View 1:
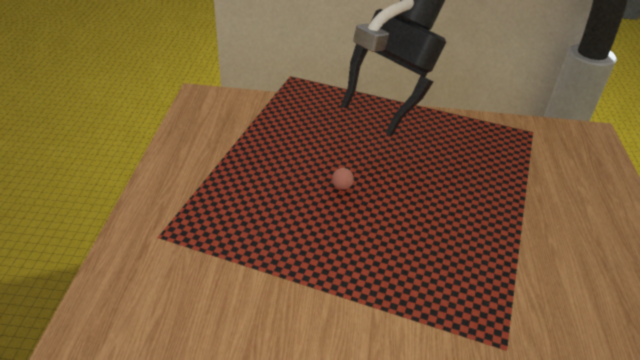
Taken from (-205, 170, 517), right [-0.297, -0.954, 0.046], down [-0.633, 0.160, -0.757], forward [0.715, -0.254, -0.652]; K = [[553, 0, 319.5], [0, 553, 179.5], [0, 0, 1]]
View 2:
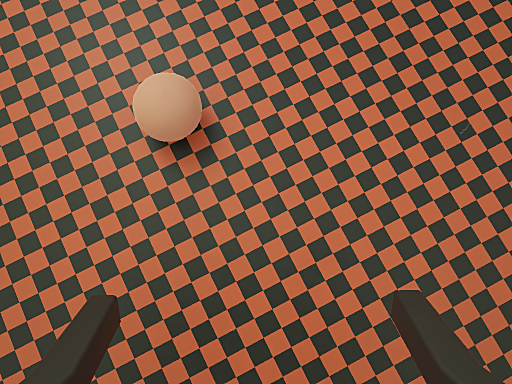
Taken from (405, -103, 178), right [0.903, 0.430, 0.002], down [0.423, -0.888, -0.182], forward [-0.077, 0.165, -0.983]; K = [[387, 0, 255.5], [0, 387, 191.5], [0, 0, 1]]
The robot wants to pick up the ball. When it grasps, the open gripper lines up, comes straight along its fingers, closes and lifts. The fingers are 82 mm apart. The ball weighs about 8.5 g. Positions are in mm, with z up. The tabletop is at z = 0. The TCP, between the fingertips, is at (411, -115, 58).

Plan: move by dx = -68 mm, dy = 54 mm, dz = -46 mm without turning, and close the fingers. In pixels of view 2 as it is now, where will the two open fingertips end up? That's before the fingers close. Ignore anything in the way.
(80, 118) and (261, 116)

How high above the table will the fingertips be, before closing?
12 mm

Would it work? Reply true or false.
true

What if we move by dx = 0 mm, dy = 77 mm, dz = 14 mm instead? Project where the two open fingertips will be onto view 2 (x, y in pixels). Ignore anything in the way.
(229, 72) and (505, 68)

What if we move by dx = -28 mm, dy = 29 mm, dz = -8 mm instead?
(94, 189) and (337, 185)

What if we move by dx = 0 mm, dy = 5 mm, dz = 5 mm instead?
(120, 296) and (404, 291)

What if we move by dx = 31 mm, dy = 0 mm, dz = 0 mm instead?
(212, 357) and (491, 352)

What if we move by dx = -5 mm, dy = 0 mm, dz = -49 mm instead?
(148, 290) and (340, 287)

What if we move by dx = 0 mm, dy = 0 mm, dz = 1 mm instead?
(116, 309) and (392, 305)
